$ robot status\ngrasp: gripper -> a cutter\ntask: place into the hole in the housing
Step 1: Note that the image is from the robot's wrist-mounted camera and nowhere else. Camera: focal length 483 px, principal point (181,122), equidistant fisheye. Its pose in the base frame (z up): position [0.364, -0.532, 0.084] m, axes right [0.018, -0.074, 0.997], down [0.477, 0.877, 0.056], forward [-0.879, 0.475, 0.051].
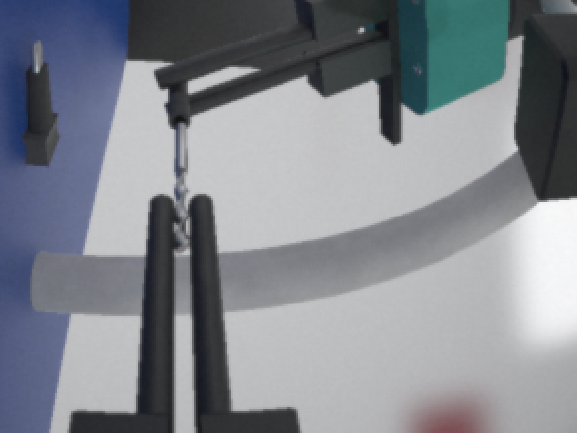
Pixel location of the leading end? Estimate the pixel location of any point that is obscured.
(180,127)

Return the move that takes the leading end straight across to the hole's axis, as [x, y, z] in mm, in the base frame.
[0.0, -1.1, -0.5]

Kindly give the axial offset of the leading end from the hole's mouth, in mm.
2.5 mm

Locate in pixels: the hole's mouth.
(179,121)

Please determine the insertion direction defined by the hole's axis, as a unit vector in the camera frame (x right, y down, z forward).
[-0.03, -0.48, 0.88]

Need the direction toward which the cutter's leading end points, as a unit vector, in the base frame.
[-1.00, -0.02, 0.01]

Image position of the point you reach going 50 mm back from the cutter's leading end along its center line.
(181,217)

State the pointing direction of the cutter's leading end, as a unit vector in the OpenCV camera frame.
[-0.01, -0.49, 0.87]

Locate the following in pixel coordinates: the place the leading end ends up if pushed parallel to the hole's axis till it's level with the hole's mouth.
(180,123)
